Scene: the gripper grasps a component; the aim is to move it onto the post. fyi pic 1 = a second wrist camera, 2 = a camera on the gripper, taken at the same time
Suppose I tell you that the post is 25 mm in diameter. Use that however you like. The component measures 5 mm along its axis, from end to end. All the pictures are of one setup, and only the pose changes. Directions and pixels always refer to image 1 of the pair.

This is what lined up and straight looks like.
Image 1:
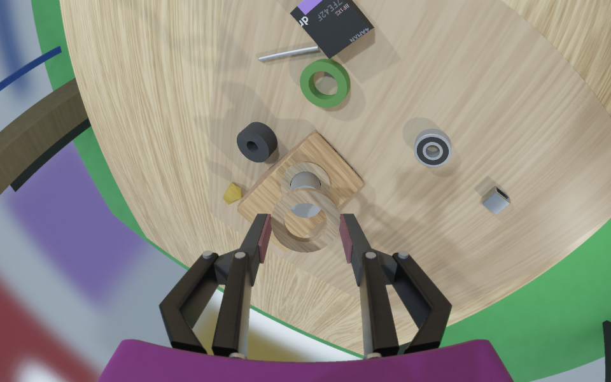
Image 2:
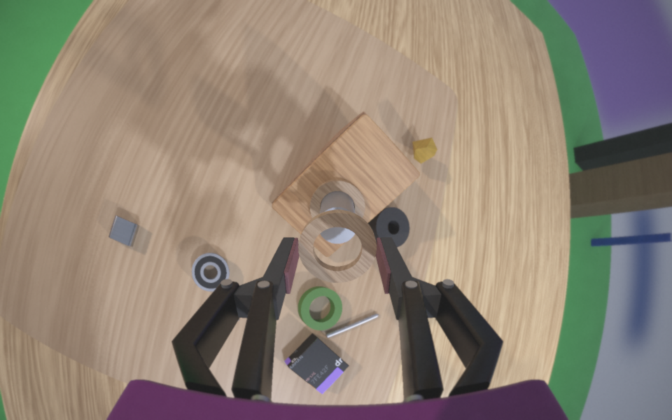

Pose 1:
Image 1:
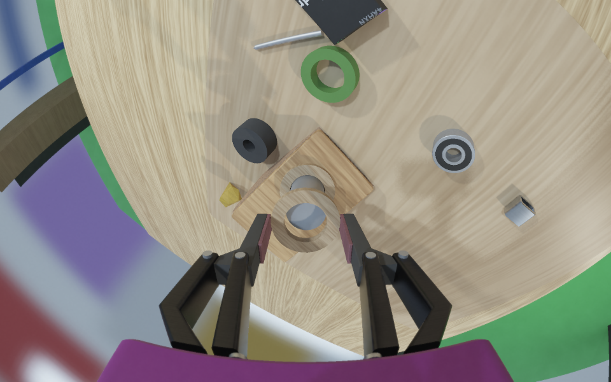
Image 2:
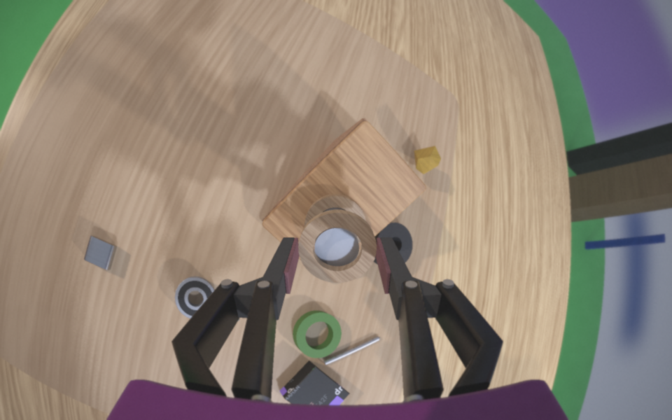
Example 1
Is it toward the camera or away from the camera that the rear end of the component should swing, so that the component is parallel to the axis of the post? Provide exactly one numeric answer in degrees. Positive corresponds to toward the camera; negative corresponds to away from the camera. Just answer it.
-1
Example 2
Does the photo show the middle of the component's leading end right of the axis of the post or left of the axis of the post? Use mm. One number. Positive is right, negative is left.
-0.1
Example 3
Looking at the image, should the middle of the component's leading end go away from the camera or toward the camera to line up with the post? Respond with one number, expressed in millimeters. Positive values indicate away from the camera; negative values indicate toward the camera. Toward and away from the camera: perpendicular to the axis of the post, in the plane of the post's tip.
-3.4
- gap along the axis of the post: 2.9 mm

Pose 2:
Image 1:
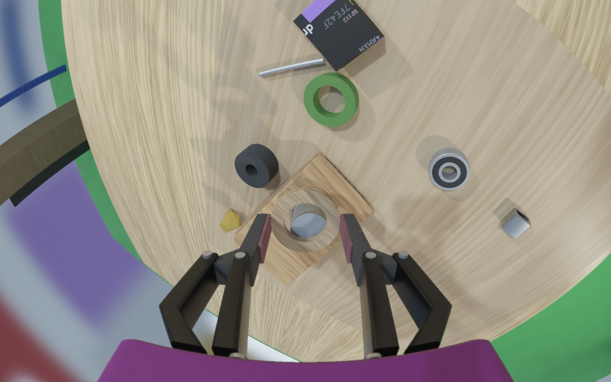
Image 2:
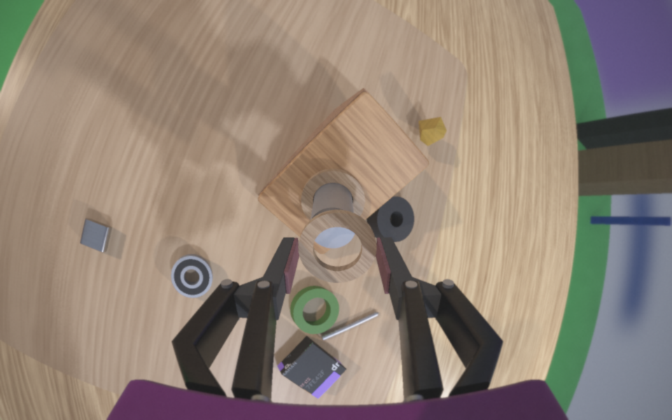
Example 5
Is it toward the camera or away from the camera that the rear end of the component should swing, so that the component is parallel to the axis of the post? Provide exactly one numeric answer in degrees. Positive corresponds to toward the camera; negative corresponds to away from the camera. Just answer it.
6
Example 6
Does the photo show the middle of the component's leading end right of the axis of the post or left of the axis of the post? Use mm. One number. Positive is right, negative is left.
-2.6
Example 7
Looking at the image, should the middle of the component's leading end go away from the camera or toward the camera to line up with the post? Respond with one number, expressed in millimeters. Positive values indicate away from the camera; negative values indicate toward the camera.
9.2
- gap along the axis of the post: 2.4 mm
